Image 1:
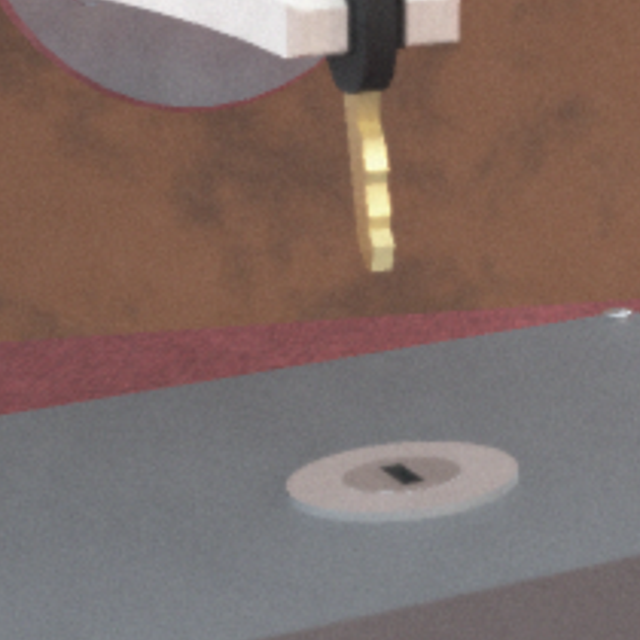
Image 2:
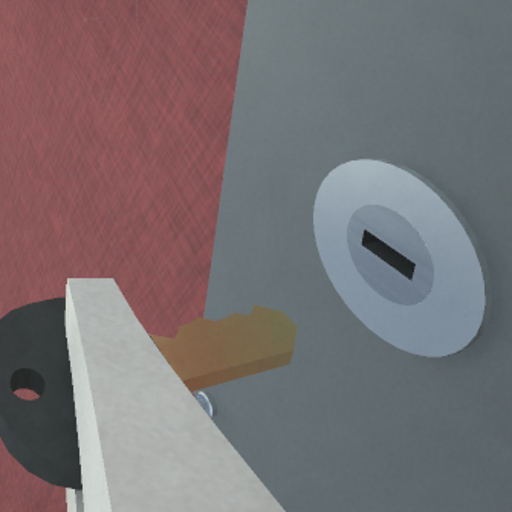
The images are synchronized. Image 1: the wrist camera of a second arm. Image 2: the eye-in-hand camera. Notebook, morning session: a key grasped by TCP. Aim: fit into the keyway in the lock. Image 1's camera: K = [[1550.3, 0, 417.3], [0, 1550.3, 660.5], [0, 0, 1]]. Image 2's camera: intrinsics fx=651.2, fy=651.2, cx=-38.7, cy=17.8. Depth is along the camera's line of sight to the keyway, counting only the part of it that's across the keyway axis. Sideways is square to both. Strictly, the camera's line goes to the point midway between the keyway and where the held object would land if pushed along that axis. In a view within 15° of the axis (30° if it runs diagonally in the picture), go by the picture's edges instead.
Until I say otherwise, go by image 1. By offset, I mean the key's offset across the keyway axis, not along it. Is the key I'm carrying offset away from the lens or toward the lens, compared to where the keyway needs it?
It's offset away from the lens.
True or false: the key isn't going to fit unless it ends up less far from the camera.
True
